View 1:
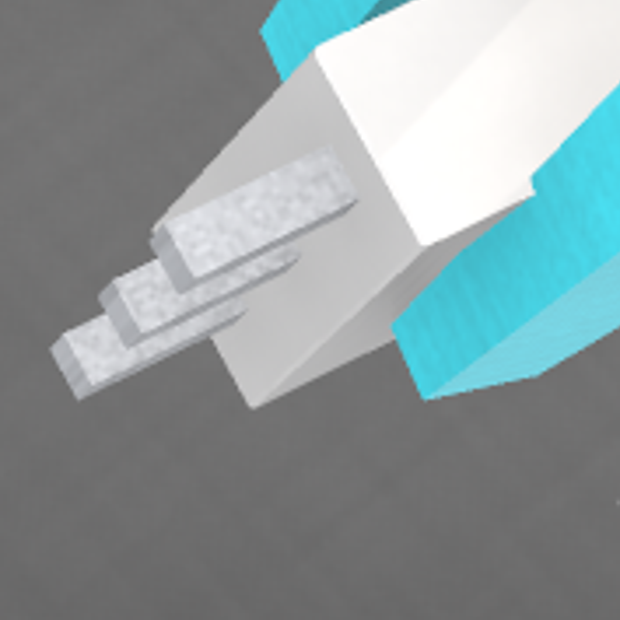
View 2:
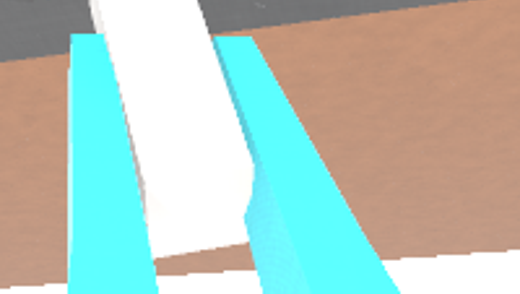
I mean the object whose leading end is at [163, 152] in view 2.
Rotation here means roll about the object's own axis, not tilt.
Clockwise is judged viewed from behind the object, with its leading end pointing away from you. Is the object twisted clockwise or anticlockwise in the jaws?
anticlockwise

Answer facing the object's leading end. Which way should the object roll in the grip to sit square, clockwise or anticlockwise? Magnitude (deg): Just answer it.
7.0° anticlockwise

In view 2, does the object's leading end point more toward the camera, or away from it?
away

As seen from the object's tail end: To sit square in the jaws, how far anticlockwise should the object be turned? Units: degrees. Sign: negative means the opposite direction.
-7.0

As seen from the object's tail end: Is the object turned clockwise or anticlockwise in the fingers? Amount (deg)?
7.0° anticlockwise
